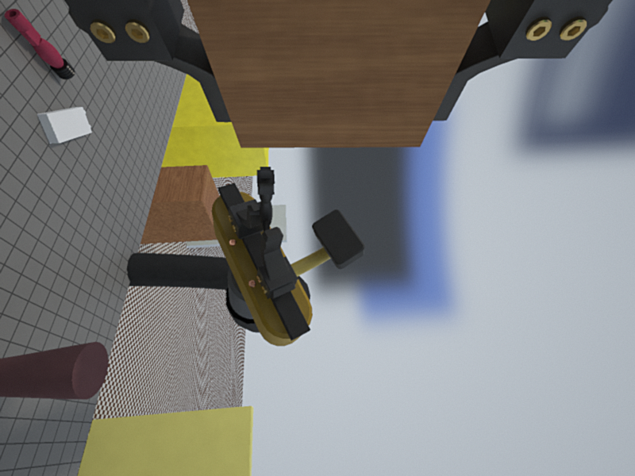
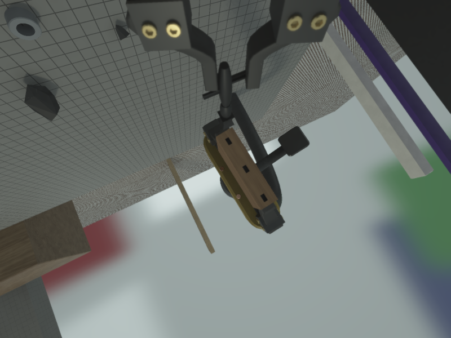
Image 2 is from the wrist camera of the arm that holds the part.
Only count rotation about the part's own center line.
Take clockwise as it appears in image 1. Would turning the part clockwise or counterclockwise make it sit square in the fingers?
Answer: counterclockwise

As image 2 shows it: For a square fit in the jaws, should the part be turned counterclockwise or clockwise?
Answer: clockwise
